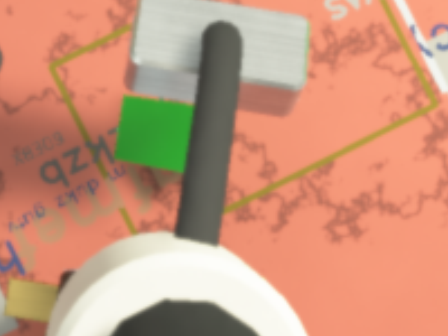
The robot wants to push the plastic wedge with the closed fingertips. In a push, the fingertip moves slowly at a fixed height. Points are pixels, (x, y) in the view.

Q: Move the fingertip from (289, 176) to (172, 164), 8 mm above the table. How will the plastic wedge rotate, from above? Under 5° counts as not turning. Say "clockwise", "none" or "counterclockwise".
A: clockwise
